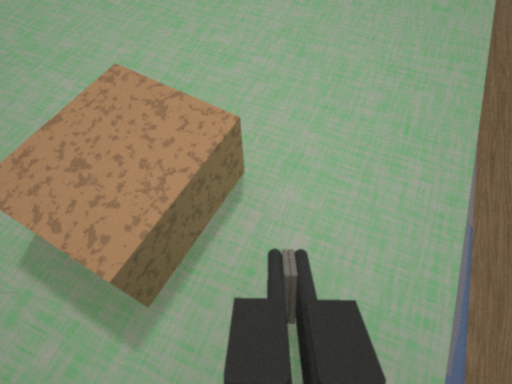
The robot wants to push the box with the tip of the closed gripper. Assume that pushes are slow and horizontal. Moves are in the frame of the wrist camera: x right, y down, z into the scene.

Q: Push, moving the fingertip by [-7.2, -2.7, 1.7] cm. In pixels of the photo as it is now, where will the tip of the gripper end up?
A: [133, 207]

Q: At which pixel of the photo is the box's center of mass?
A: [130, 179]

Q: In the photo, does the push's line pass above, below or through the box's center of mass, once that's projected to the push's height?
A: Below it

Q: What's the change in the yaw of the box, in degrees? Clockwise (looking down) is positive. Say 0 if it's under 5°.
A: 14
